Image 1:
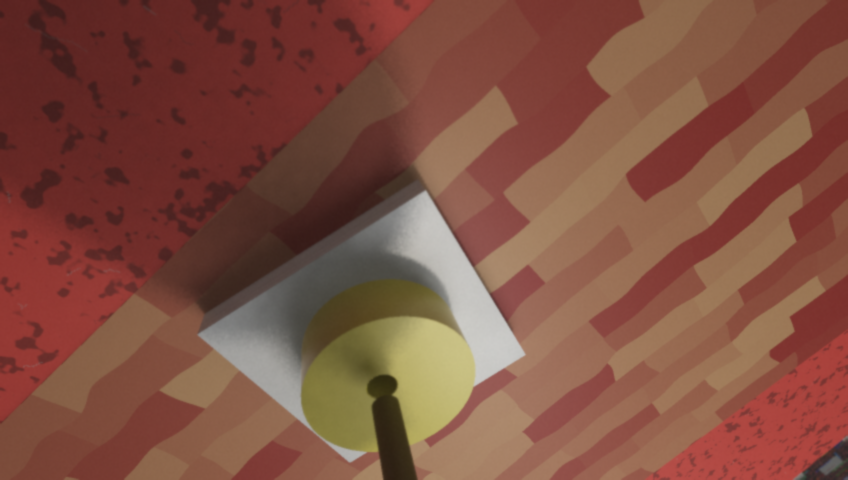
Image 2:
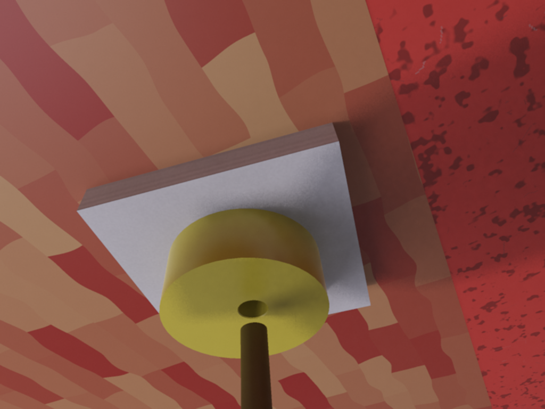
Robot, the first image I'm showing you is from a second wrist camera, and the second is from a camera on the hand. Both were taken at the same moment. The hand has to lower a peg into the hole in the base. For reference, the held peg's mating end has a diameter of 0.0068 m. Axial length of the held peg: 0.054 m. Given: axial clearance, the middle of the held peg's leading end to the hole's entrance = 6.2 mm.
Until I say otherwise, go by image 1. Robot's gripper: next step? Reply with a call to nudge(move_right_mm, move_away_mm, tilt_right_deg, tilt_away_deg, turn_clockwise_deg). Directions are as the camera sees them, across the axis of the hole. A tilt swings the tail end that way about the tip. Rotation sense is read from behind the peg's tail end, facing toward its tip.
nudge(0.1, 0.0, 0, 0, 0)
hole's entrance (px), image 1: x=382, y=387
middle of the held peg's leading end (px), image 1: x=385, y=405
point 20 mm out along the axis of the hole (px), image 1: x=395, y=453
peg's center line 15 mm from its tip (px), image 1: x=396, y=458
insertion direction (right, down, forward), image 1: [-0.25, -0.44, 0.87]
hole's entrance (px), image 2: x=253, y=309
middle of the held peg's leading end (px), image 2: x=253, y=329
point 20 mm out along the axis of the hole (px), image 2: x=255, y=383
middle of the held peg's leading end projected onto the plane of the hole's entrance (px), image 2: x=253, y=309
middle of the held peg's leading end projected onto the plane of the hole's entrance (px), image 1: x=381, y=387

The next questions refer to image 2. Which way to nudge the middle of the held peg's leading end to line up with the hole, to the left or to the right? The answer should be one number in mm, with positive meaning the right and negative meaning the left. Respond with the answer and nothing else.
0.0
